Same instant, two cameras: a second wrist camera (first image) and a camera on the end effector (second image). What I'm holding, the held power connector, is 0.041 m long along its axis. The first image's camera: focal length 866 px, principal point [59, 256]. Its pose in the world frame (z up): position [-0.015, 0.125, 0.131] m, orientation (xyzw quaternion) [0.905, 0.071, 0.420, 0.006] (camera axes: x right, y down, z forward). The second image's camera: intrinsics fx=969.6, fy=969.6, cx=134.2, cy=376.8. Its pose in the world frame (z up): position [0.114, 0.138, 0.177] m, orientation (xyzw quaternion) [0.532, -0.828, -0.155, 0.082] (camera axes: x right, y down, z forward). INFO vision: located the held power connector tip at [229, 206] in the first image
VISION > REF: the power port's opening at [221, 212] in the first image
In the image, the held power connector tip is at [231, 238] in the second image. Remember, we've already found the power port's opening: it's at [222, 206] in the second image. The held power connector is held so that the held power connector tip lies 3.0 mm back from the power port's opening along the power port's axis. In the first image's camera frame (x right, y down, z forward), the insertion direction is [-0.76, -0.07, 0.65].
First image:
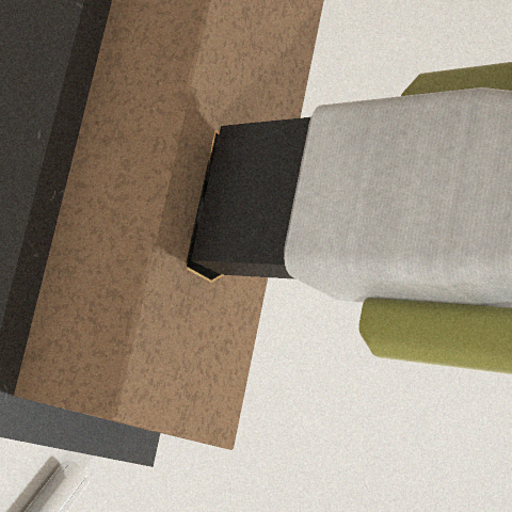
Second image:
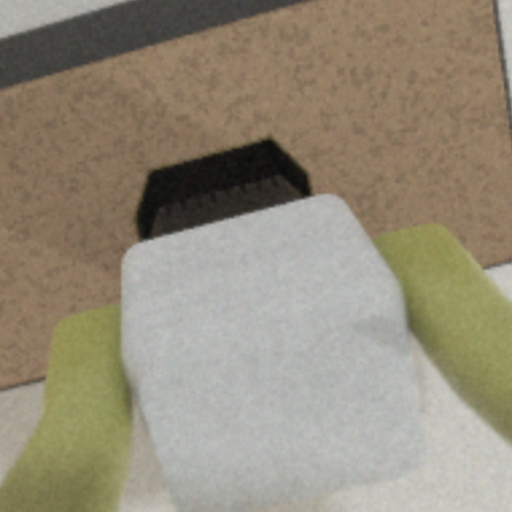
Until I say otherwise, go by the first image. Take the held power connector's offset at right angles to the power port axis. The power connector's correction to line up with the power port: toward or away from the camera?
Away
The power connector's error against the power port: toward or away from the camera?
Toward
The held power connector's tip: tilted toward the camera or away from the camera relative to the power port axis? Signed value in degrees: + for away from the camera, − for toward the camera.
8
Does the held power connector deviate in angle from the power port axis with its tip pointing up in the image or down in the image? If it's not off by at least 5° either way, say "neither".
neither
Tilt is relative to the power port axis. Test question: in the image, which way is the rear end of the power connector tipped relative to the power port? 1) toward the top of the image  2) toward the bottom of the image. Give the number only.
1
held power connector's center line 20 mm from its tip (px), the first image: [362, 204]
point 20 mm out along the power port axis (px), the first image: [357, 218]
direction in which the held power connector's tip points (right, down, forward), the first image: [-0.67, -0.03, 0.74]
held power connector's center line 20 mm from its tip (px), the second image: [252, 311]
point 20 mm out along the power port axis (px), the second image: [234, 244]
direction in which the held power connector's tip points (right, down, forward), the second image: [-0.01, -0.47, 0.89]
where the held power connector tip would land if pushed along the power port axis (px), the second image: [229, 233]
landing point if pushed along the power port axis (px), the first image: [210, 205]
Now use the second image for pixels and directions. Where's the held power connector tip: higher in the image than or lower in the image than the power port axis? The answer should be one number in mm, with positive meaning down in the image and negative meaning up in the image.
3.0
